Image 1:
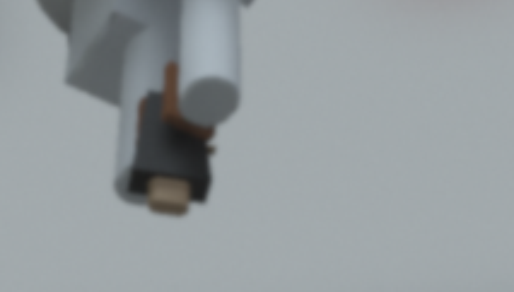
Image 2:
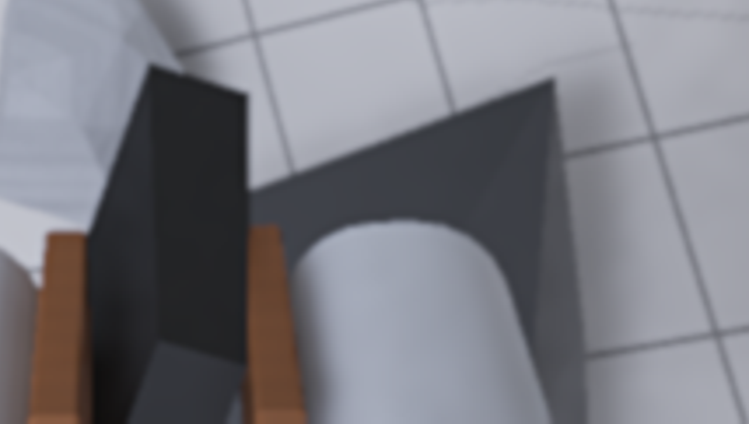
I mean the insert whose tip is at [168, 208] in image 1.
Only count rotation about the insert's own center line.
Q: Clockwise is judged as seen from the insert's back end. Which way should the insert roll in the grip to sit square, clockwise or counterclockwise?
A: counterclockwise
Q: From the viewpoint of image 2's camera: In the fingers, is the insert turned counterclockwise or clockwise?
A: clockwise
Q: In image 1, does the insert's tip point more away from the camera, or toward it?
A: toward
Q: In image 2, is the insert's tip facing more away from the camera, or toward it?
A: away
